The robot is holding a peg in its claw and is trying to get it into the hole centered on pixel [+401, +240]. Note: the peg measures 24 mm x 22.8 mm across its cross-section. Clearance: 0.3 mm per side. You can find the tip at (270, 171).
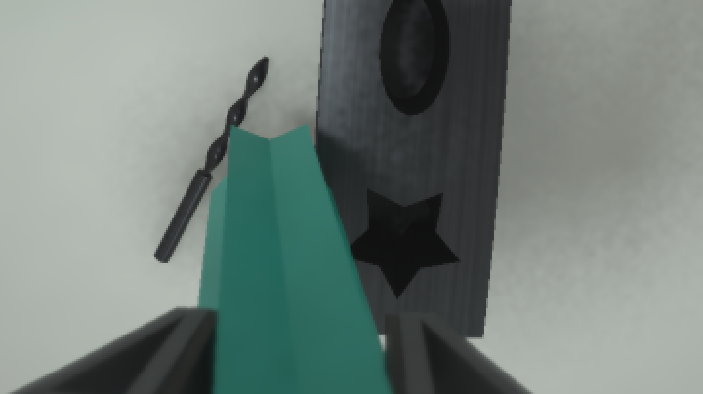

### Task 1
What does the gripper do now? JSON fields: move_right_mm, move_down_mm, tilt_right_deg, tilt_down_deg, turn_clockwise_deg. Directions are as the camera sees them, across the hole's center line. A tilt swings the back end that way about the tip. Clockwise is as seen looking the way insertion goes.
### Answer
{"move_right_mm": 26.2, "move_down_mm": 14.8, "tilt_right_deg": -9, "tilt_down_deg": -8, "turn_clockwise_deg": 4}

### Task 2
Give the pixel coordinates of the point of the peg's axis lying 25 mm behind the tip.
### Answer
(275, 219)

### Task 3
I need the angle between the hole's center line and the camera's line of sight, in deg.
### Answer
16

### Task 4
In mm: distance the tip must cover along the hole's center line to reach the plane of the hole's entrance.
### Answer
2.2 mm

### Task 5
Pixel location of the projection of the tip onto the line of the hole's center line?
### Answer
(402, 243)

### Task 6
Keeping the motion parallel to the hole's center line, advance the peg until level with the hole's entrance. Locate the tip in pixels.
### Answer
(271, 169)
